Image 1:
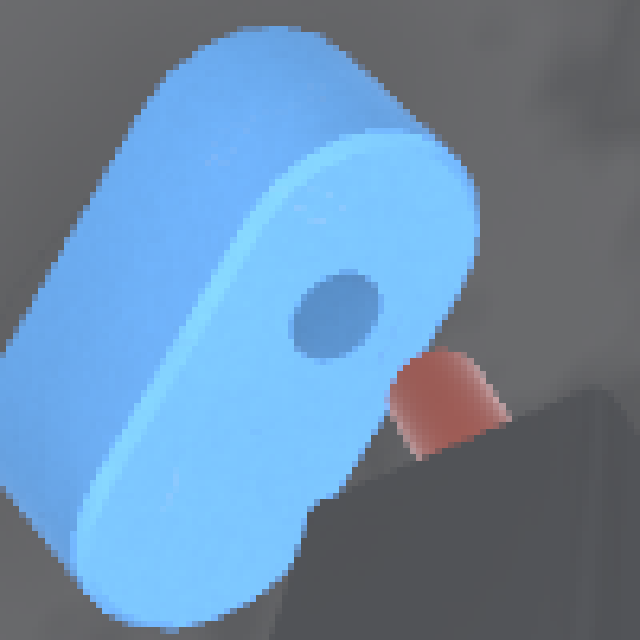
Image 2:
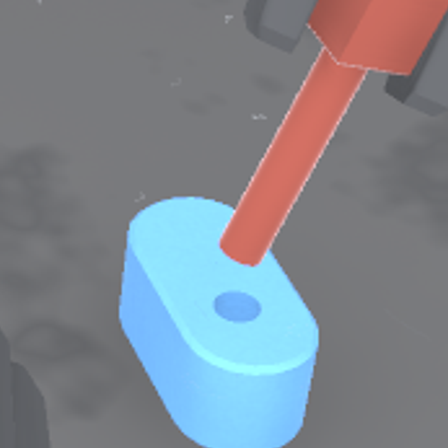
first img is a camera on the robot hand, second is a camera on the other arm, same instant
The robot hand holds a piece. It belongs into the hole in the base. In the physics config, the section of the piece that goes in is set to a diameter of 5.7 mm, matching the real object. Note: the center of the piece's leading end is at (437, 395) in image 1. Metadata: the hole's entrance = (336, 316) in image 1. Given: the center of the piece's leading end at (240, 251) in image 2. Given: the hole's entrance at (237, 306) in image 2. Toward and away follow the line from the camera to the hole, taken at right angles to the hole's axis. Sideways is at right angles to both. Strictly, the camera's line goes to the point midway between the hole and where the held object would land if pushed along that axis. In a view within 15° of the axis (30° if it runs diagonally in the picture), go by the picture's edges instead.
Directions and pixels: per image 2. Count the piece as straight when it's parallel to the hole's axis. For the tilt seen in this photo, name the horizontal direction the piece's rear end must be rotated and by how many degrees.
Left, 17°
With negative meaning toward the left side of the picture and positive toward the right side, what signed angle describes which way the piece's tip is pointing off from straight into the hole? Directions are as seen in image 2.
-17°
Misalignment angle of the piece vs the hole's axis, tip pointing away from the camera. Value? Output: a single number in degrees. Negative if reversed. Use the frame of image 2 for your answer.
-9
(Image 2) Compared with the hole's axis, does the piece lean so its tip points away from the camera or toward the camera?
toward
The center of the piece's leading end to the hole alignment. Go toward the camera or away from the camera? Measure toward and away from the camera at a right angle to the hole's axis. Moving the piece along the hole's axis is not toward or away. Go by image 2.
away
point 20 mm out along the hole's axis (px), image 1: (512, 501)
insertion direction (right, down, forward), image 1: [-0.56, -0.57, 0.60]
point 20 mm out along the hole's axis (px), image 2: (258, 174)
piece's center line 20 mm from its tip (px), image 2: (315, 113)
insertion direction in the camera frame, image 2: [-0.06, 0.72, 0.69]
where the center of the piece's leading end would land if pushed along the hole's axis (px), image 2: (230, 311)
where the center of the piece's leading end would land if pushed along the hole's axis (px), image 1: (356, 312)
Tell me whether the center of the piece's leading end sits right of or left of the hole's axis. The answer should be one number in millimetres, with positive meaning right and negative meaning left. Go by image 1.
1.0
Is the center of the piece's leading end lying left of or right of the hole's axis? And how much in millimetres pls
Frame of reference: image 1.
right, 1.0 mm
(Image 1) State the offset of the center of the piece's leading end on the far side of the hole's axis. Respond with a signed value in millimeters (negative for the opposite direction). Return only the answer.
0.9
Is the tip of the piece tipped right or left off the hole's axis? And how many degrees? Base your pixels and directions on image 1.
right, 6°
